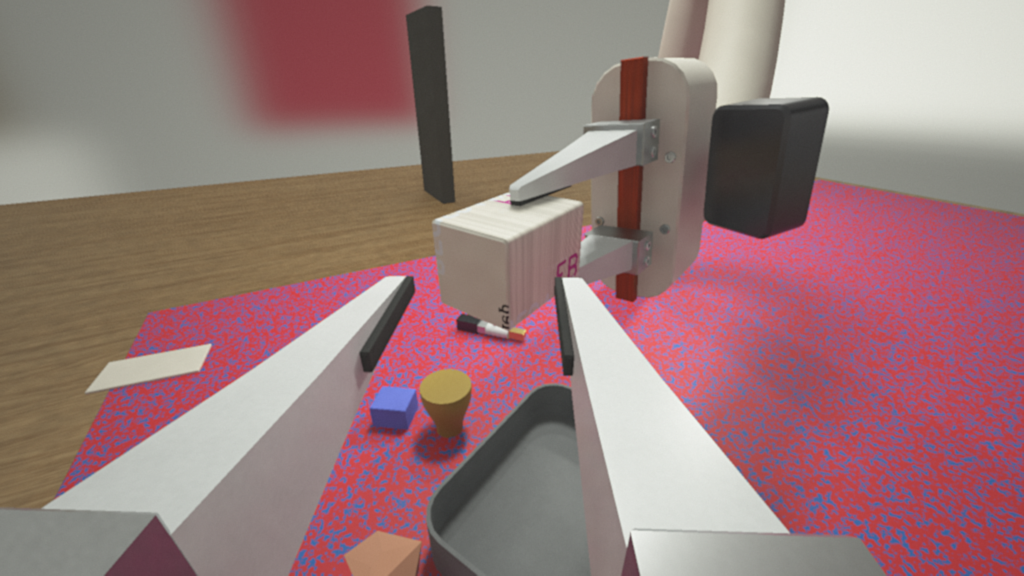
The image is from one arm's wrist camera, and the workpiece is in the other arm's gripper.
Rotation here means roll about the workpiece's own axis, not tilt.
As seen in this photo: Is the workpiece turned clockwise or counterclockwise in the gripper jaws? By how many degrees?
5° clockwise
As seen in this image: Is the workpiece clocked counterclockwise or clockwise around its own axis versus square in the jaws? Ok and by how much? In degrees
5° clockwise
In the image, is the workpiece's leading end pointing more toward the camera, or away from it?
Toward
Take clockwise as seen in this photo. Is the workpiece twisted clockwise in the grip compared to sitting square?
Yes
